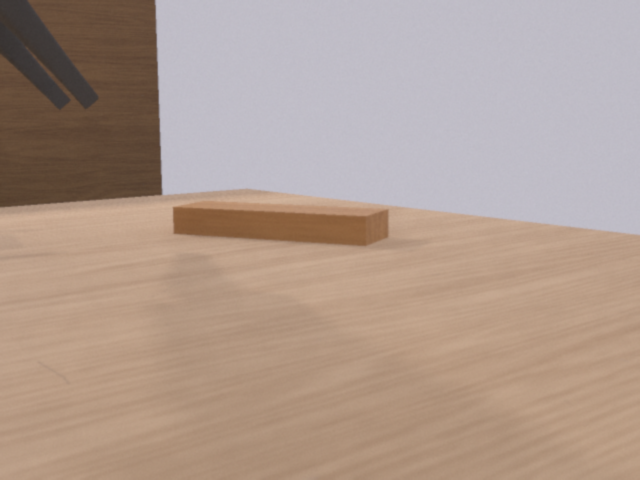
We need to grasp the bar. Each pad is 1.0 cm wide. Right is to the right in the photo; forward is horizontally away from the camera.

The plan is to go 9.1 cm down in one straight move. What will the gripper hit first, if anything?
The table
